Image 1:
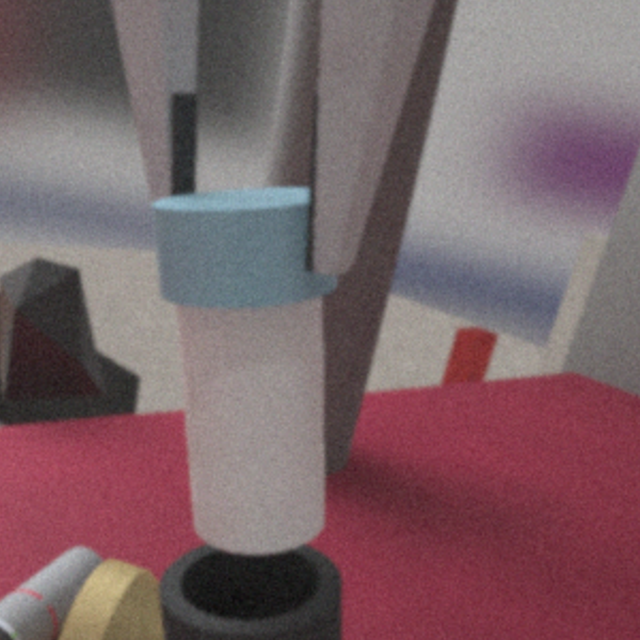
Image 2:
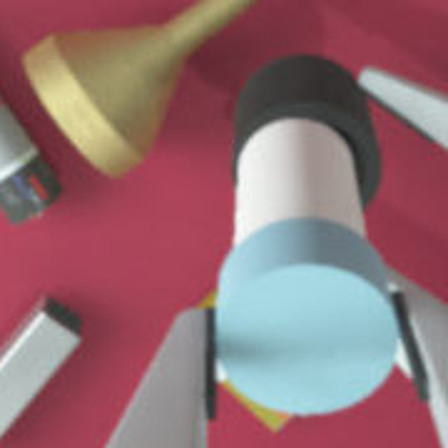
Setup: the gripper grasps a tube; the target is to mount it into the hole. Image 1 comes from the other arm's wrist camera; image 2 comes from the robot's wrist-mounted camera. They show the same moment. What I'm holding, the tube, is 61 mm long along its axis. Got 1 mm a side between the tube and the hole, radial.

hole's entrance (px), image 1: [249, 579]
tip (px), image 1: [259, 525]
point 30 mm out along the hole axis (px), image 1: [241, 434]
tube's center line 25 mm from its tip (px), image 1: [253, 403]
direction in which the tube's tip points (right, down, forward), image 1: [0.05, 0.91, 0.41]
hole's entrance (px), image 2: [307, 171]
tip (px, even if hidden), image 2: [295, 168]
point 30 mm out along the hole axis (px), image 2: [313, 241]
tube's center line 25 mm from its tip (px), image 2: [299, 227]
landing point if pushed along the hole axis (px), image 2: [294, 150]
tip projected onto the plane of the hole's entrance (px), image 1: [261, 563]
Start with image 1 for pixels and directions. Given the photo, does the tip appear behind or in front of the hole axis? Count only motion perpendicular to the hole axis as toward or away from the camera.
behind
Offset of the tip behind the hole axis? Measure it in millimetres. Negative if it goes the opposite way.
5.7
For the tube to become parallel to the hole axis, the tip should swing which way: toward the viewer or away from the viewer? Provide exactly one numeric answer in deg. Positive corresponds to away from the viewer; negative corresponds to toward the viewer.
0
